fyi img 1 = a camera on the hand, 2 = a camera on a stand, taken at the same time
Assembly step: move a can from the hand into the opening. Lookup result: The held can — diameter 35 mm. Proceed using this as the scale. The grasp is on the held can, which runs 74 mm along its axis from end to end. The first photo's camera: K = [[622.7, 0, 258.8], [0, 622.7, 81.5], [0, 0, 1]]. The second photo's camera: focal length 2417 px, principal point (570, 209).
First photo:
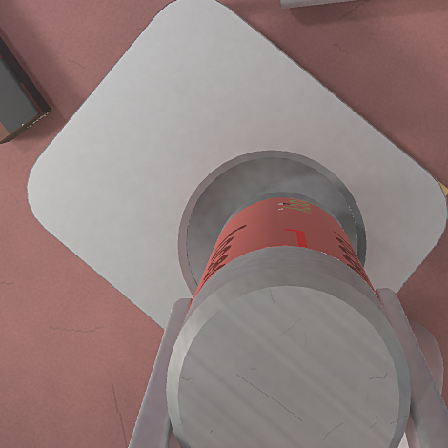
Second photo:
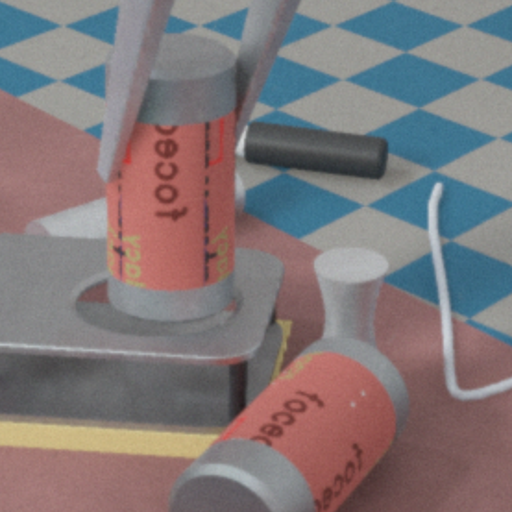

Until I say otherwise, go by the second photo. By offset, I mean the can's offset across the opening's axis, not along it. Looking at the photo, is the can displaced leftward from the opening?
No
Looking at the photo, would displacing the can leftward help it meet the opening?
Yes
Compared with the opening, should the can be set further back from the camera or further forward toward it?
Further back
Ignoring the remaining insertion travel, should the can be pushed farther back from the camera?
Yes.
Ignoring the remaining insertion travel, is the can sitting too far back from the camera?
No.
